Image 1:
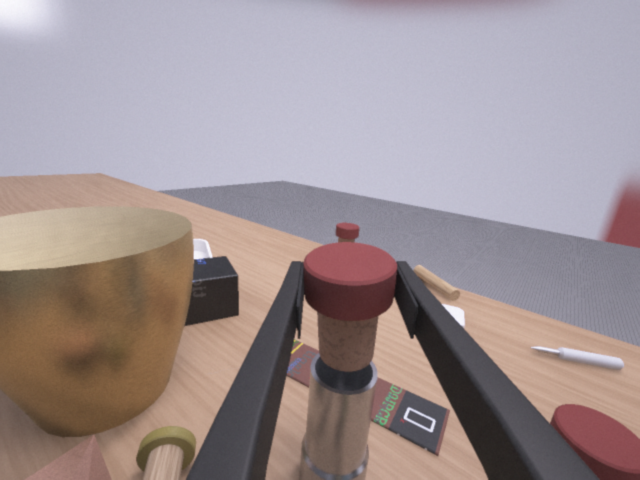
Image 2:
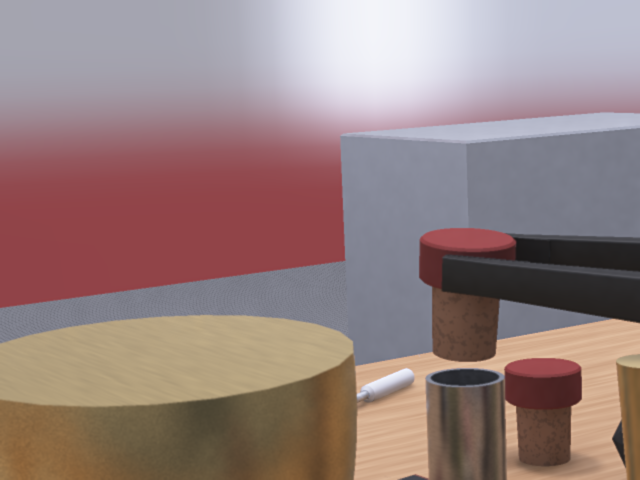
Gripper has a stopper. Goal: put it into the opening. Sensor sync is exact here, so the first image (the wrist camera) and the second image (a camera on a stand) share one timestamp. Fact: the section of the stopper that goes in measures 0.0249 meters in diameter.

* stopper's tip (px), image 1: (346, 350)
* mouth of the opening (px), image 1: (343, 368)
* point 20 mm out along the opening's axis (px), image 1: (348, 329)
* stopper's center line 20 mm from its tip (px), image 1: (347, 311)
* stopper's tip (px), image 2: (464, 352)
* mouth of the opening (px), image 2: (464, 377)
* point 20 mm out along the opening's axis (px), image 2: (463, 324)
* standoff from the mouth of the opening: 9.6 mm
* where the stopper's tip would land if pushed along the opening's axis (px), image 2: (464, 377)
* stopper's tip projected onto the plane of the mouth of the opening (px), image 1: (344, 368)
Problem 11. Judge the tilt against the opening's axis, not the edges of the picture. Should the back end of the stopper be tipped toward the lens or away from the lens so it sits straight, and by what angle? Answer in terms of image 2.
Away from the lens, 5.0°
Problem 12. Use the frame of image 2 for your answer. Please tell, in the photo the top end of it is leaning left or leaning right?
right
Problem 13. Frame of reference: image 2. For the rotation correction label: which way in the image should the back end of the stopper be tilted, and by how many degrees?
Left, 3.3°
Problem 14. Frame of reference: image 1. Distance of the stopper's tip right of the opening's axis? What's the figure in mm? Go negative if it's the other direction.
0.0
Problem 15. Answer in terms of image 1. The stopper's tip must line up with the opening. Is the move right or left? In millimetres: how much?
0.0 mm
